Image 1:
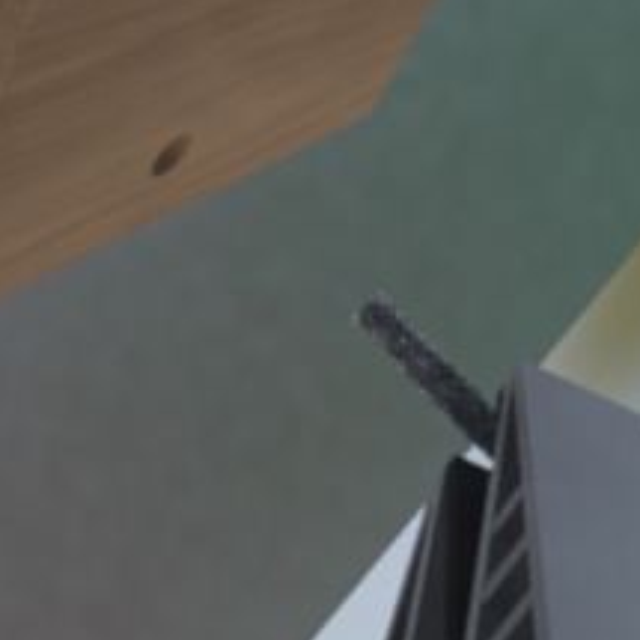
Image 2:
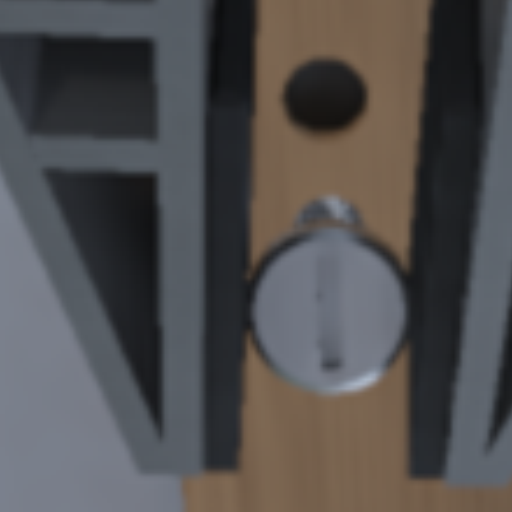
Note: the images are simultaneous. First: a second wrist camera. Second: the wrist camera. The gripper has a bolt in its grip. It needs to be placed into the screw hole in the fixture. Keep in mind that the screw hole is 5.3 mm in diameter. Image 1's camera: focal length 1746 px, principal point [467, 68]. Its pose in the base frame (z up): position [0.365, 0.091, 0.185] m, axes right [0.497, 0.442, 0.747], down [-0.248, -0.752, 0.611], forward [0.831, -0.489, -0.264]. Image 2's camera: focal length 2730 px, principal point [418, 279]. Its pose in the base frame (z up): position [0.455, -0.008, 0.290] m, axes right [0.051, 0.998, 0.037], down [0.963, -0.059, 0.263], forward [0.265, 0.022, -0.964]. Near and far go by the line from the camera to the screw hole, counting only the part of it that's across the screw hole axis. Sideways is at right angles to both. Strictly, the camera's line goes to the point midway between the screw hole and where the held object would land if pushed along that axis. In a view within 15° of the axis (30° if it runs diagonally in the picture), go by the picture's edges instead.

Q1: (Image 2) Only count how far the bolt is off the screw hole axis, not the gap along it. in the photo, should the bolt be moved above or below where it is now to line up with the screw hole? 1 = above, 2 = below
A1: 1
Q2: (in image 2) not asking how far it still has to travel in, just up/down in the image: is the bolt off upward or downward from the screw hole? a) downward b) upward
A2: a
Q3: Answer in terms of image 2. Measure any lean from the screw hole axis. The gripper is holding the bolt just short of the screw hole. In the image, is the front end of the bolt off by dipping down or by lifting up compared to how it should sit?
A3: down
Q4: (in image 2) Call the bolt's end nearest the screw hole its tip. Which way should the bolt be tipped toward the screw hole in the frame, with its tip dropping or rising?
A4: rising
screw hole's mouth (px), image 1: [171, 155]
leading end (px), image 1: [367, 308]
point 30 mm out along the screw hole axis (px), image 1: [401, 359]
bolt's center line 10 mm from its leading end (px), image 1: [441, 382]
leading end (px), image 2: [328, 232]
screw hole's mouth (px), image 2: [325, 99]
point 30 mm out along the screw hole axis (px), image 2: [327, 217]
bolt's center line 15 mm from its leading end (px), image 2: [328, 280]
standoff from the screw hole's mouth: 23.9 mm
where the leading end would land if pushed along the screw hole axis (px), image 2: [326, 137]
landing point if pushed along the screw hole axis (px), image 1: [187, 149]
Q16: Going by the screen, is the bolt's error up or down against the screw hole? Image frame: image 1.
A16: The error is up on the screen.
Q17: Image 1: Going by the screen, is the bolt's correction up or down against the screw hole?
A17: The correction is down on the screen.
